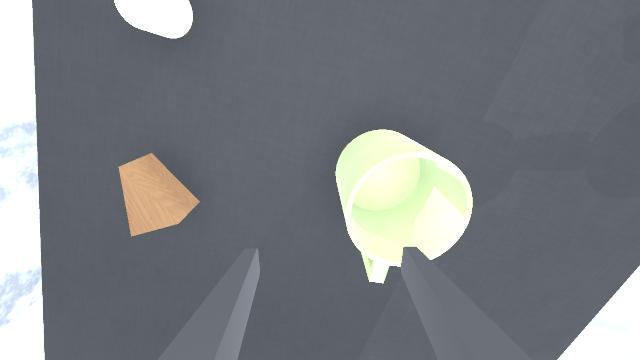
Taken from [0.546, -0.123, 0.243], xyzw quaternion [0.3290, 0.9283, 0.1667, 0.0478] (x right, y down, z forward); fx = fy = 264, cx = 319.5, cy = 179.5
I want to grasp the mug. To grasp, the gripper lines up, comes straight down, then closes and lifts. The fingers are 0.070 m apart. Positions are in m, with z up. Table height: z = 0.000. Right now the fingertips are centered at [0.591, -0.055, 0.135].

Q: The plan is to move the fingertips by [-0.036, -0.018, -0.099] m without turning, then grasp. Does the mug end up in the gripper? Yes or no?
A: No
